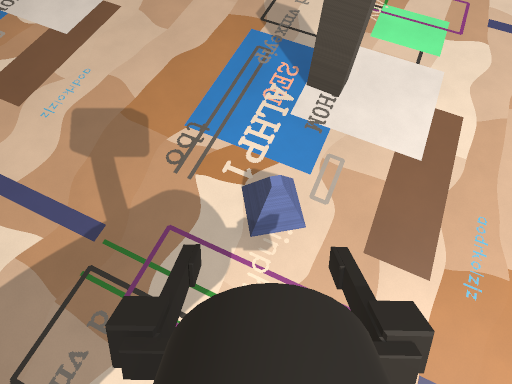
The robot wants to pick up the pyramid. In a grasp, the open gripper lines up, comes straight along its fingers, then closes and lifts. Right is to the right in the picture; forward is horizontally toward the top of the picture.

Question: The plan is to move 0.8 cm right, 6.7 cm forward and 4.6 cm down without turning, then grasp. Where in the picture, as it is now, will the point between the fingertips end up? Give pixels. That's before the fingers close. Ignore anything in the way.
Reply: (273, 178)

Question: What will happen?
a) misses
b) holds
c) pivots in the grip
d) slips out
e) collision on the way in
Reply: b

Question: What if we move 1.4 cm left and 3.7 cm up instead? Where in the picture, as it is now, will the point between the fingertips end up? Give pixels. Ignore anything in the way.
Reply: (230, 231)

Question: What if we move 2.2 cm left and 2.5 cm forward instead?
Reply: (221, 208)

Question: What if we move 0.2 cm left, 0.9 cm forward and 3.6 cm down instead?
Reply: (259, 255)

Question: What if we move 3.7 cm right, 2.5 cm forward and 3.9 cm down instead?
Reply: (321, 232)

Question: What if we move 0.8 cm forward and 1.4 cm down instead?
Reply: (264, 247)

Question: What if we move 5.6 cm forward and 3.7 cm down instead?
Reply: (262, 186)

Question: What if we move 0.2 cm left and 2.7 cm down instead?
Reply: (259, 267)

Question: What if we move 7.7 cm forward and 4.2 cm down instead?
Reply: (261, 164)
